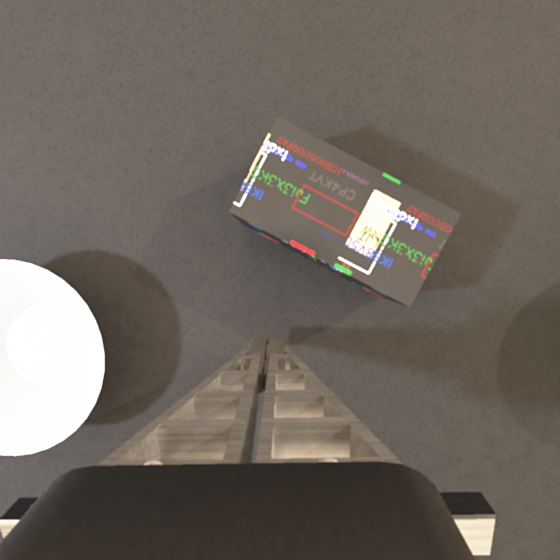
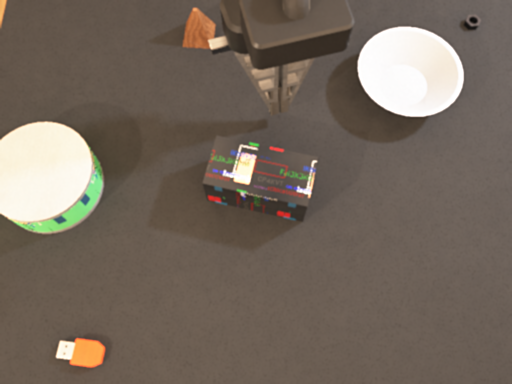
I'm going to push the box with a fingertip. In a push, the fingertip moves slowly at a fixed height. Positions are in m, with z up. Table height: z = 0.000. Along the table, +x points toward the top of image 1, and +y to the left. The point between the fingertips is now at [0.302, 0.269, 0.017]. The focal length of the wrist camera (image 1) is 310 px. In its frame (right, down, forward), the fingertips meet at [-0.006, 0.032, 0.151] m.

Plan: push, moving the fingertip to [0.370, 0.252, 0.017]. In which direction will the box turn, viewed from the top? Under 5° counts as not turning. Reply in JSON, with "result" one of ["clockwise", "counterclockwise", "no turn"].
{"result": "clockwise"}

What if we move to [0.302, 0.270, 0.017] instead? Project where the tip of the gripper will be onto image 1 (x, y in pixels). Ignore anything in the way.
[266, 346]

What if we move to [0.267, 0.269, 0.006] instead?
[269, 406]
